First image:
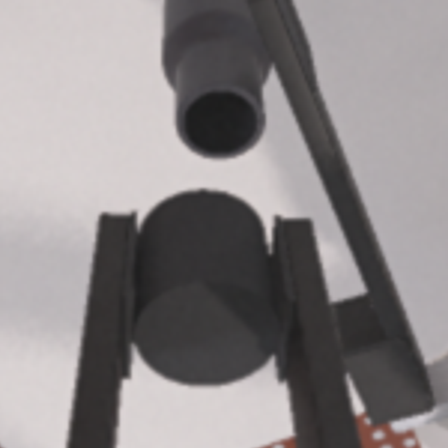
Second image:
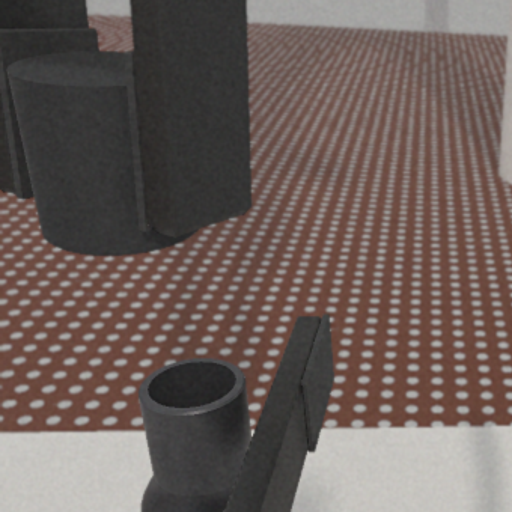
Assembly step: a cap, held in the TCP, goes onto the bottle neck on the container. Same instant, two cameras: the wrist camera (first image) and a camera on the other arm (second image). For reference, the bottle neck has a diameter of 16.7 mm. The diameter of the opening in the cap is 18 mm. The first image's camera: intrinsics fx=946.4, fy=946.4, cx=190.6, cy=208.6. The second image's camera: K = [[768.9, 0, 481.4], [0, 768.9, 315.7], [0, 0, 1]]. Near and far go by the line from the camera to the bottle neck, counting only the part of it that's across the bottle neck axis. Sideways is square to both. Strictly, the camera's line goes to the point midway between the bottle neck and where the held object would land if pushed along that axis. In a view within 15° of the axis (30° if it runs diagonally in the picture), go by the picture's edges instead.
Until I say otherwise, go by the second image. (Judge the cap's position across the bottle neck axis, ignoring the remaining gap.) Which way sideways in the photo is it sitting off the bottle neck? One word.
left
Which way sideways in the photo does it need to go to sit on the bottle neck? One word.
right
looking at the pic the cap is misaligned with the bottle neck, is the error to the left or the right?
to the left
